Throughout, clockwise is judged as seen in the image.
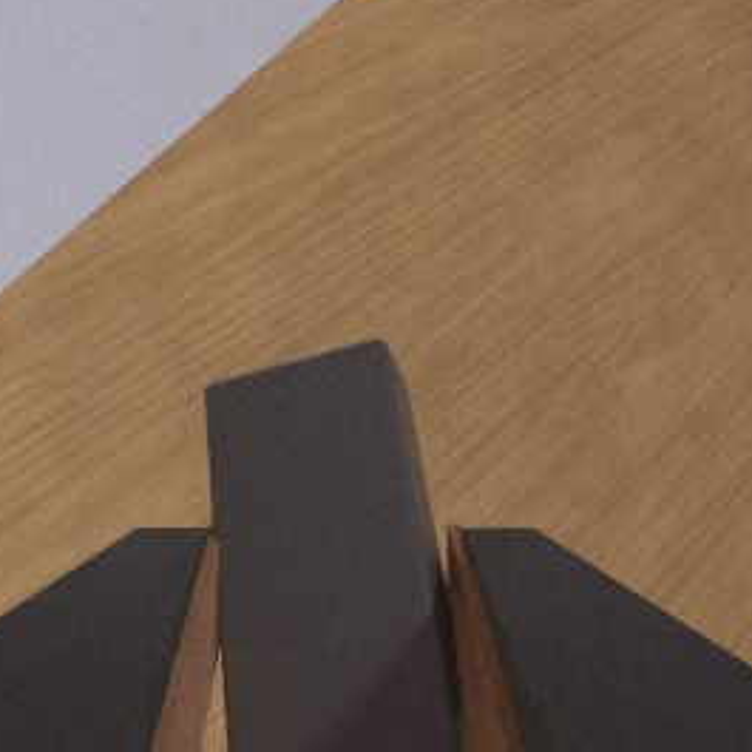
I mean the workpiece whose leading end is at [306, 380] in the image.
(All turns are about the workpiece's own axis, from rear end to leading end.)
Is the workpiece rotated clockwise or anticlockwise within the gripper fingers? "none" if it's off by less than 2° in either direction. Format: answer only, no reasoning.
anticlockwise
